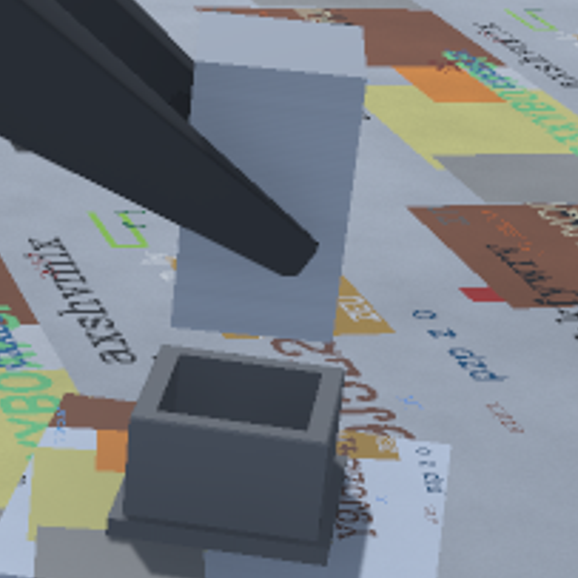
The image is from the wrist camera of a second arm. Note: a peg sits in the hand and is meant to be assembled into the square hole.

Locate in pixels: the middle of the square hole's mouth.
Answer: [241, 391]
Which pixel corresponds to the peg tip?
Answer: [252, 302]
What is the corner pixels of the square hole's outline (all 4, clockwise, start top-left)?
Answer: [179, 353], [322, 372], [307, 431], [156, 410]
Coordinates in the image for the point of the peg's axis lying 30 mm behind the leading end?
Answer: [274, 103]
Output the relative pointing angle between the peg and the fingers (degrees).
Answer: 59°
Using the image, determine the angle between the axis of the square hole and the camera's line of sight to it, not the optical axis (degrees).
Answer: 67°
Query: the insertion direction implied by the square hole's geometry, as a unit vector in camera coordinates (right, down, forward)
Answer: [-0.08, 0.89, 0.45]
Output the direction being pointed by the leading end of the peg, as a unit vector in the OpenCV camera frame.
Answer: [-0.09, 0.87, 0.49]
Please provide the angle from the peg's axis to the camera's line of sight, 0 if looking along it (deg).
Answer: 66°
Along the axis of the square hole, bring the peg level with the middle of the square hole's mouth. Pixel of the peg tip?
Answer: [239, 437]
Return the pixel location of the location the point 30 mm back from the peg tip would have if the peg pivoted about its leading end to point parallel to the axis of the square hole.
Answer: [272, 100]
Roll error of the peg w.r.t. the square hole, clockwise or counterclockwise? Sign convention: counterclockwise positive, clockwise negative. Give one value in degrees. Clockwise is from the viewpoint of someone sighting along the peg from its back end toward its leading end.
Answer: +7
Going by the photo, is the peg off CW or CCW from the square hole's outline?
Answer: It's off 7° CCW.
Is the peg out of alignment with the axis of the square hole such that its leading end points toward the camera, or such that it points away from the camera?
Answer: away
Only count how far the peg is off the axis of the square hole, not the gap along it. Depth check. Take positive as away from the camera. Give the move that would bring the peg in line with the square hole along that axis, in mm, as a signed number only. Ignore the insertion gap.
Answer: +17
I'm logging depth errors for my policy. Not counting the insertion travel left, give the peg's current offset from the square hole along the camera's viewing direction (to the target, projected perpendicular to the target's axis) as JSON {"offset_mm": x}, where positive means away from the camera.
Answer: {"offset_mm": -17}
